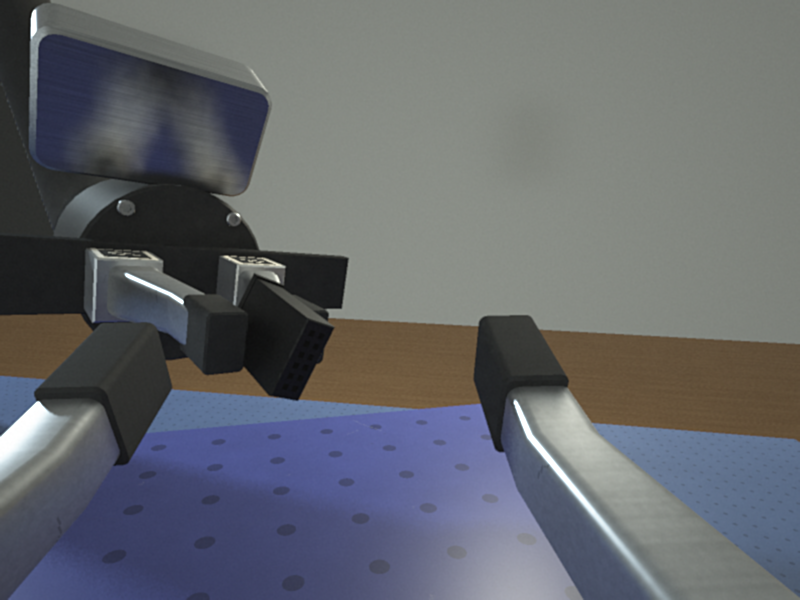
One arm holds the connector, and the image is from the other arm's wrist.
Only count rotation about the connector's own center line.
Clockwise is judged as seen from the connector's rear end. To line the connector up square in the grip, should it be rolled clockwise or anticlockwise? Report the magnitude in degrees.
Clockwise, 18.5 deg
